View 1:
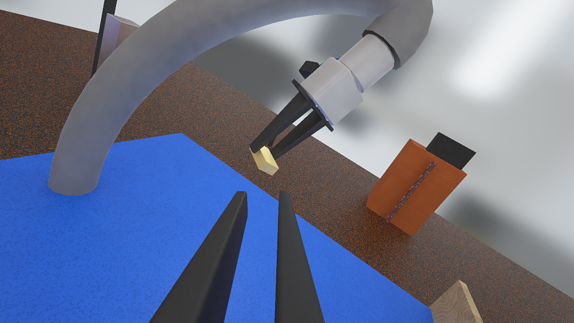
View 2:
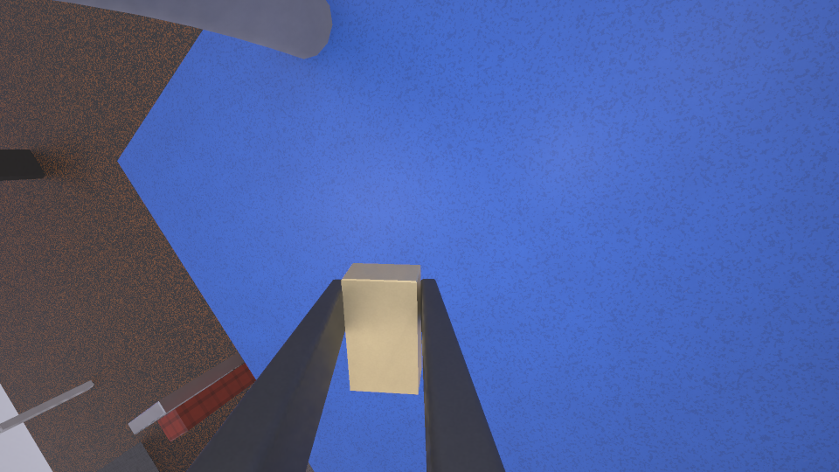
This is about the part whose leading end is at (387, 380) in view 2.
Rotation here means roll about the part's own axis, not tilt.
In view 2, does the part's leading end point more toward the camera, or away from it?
away
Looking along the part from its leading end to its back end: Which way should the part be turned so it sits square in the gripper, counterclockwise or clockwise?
clockwise
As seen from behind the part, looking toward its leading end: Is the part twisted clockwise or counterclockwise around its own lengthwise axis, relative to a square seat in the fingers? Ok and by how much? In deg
clockwise, 6°
